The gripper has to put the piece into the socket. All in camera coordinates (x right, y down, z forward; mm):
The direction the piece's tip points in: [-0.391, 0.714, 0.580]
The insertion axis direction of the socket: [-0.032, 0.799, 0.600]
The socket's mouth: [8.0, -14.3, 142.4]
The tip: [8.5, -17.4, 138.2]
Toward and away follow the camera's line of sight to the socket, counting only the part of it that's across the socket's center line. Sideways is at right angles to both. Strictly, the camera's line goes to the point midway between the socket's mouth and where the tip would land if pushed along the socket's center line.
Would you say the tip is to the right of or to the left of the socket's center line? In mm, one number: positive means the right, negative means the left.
0.4

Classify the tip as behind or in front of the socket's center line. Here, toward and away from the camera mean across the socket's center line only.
in front

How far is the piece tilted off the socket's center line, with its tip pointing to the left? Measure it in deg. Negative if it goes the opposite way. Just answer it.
21
